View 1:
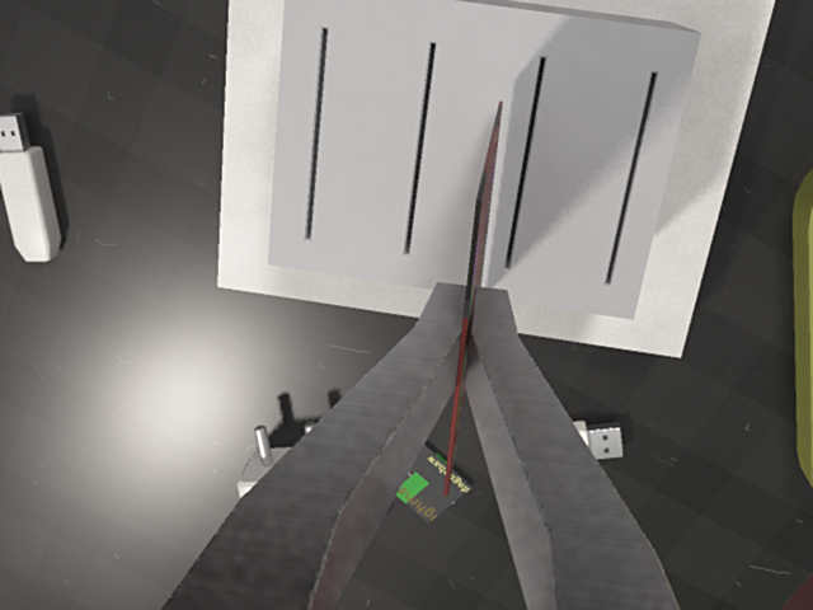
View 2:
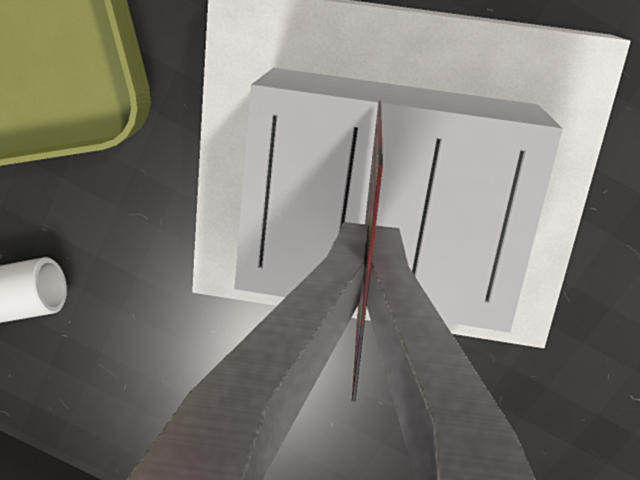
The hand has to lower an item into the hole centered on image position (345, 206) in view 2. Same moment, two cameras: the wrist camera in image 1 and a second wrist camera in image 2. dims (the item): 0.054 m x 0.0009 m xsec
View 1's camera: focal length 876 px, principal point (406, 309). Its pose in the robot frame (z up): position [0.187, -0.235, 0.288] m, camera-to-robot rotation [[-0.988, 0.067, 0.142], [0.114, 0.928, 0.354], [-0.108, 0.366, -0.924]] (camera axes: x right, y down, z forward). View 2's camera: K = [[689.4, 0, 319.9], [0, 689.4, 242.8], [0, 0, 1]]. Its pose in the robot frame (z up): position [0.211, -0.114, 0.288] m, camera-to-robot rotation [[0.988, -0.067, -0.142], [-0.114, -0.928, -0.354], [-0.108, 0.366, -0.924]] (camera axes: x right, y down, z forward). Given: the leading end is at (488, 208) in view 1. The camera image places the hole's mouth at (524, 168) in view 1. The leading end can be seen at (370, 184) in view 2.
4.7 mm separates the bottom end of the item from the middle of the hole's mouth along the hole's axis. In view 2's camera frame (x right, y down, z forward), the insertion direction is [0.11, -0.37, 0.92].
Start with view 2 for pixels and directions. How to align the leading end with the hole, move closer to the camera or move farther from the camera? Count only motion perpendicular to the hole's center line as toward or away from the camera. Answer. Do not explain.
farther
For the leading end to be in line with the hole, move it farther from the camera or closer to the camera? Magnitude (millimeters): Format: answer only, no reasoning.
10.7 mm farther
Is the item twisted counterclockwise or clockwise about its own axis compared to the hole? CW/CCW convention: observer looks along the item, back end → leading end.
counterclockwise
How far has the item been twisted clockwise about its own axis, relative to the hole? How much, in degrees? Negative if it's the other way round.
-2
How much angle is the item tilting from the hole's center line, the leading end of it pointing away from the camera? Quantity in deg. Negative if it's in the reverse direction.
2
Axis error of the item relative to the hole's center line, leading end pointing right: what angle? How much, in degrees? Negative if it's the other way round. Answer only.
-1
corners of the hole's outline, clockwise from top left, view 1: (539, 62), (545, 62), (509, 265), (505, 265)
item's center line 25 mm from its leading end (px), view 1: (482, 240)
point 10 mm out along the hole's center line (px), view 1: (524, 177)
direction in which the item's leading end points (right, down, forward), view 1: [0.14, -0.39, 0.91]
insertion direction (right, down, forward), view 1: [0.11, -0.37, 0.92]
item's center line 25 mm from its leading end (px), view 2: (369, 206)
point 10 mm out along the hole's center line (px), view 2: (342, 216)
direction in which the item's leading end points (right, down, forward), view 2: [0.08, -0.34, 0.94]
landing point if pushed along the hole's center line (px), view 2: (371, 180)
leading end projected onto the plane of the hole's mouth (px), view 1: (489, 204)
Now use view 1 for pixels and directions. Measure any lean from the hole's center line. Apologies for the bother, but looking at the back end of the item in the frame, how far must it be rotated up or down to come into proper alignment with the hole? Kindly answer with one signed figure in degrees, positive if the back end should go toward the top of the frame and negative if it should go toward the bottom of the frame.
+2°
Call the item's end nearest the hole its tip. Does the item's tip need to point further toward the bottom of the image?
Yes
